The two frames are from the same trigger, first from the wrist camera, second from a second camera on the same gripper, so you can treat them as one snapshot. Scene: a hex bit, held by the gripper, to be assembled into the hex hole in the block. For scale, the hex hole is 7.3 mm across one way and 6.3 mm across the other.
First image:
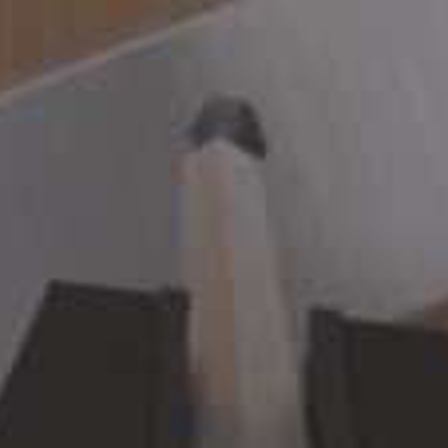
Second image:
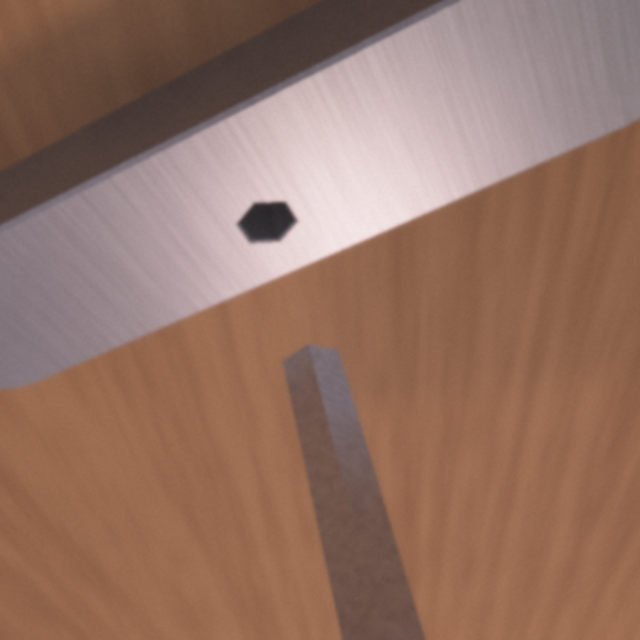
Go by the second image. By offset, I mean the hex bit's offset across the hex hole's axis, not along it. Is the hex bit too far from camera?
Yes

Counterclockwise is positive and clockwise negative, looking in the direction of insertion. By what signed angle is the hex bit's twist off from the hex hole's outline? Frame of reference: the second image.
-16°

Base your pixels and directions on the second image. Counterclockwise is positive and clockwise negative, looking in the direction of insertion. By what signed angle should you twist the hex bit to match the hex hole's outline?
+16°

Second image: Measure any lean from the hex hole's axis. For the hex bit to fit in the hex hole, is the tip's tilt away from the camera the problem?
Yes

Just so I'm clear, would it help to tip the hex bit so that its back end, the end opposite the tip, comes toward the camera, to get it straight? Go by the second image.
No

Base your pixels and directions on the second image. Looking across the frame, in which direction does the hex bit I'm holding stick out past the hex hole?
To the right.
